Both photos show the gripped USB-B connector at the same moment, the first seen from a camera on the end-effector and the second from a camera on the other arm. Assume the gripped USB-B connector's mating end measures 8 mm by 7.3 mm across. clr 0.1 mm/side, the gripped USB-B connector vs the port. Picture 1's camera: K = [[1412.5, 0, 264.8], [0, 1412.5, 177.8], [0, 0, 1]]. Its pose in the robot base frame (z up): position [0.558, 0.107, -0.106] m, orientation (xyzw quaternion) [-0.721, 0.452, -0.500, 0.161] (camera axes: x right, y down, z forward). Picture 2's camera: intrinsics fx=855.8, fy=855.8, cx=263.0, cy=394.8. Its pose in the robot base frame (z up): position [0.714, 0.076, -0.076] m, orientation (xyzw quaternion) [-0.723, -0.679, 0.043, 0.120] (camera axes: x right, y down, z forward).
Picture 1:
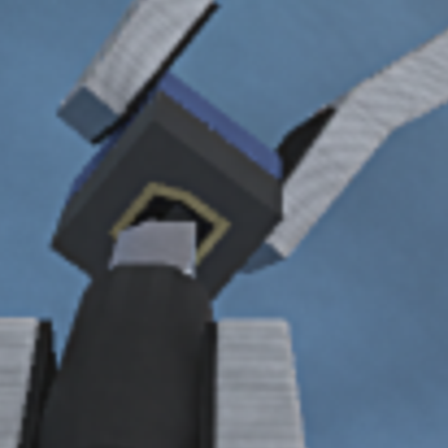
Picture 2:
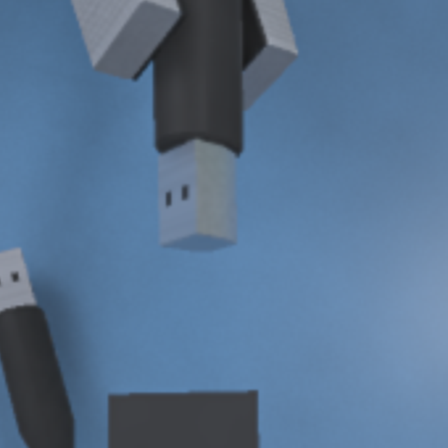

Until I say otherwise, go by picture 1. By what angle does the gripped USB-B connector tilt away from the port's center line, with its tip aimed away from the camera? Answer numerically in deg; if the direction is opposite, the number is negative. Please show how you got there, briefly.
Tip at [158, 258]
30 mm back along its center line: [124, 414]
If it were straight, that would be at [135, 404]
The difference has a component of 11.4 px farther from the camera
At about 11.87 px/mm, that's 11.4 / 11.87 = 1.0 mm
Its tail end leans asin(1.0 / 30) = 2° that way, so its tip points closer to the camera
Answer: -2
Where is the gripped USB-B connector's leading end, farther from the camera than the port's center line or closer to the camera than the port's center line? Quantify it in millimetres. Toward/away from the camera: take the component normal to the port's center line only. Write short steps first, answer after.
Picture 1: tip at [158, 258], port at [166, 233]
Picture 2: tip at [201, 244], port at [185, 393]
Let g be the gap along the axis, d the offset away from picture 1's camera, and s the offset to the right in picture 1
s ≈ -0.4 mm
In picture 1 it looks 2.5 mm out along the axis: 0.35 g + 0.94 d = 2.5
In picture 2 it looks 18.8 mm out along the axis: 1.0 g - 0.01 d + 0.01 s = 18.8
Solving: g = 18.8 mm, d = -4.3 mm
Answer: 4.3 mm closer
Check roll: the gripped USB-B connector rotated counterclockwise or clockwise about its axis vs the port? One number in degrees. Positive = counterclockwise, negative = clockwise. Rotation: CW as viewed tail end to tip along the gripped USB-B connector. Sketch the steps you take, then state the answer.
Across its tip, its midline runs from [120, 257] to [196, 259]
Matched to the port, that would run from [128, 236] to [188, 280]
So it's rolled about 38° counterclockwise
Answer: 38
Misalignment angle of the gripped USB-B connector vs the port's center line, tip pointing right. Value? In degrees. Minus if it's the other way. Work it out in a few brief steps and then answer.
Tip at [158, 258]
30 mm back along its center line: [124, 414]
If it were straight, that would be at [135, 404]
The difference has a component of 9.6 px left
At about 13.26 px/mm, that's 9.6 / 13.26 = 0.7 mm
Its tail end leans asin(0.7 / 30) = 1° that way, so its tip points right
Answer: 1
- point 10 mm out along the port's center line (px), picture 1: [161, 267]
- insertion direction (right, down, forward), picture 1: [-0.01, -0.31, 0.95]
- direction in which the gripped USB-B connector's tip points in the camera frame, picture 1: [0.02, -0.34, 0.94]
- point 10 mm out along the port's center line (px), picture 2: [184, 317]
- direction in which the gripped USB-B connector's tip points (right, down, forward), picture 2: [0.02, 1.00, -0.05]
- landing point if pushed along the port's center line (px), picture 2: [204, 392]
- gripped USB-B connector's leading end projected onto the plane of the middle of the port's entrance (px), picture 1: [168, 195]
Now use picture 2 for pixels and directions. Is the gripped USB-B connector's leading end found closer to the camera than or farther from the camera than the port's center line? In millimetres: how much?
3.7 mm closer
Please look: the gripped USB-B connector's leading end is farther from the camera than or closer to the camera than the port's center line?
closer
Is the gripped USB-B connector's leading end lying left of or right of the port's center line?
right
